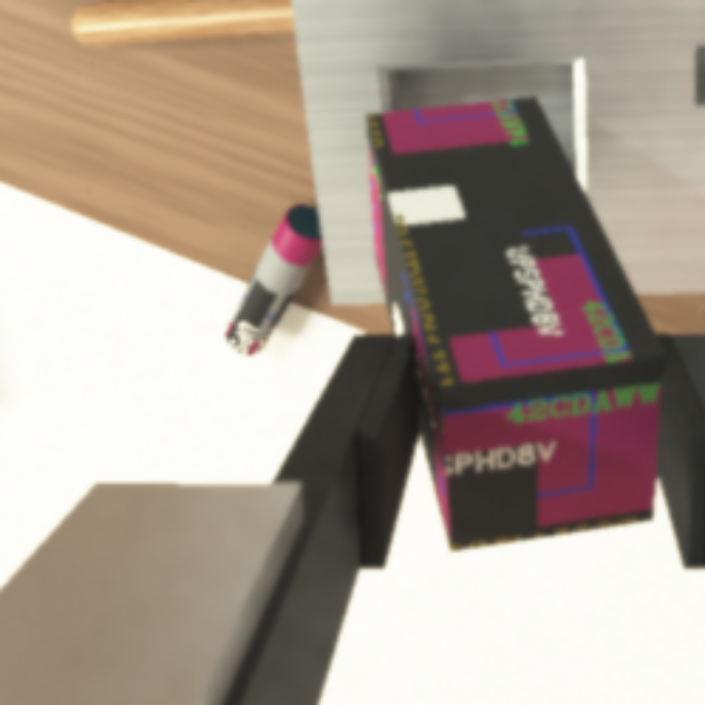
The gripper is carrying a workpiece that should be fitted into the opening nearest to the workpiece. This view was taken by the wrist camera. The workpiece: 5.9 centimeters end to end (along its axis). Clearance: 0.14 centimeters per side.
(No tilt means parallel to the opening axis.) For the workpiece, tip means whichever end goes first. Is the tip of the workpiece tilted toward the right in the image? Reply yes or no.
no
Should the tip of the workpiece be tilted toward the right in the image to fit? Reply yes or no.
yes
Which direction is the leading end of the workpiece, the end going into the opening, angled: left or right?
left
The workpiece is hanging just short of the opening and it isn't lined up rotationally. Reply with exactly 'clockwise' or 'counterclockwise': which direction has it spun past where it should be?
clockwise
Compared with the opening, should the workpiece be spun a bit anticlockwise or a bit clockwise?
anticlockwise
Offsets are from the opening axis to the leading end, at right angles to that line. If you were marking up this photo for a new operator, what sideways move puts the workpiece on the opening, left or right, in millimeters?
Right, 4.0 mm
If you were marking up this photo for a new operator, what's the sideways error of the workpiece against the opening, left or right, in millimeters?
Left, 4.0 mm
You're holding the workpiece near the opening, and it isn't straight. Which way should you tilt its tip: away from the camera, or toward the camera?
toward
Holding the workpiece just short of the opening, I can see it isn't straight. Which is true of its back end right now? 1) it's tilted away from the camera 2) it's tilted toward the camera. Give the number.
2
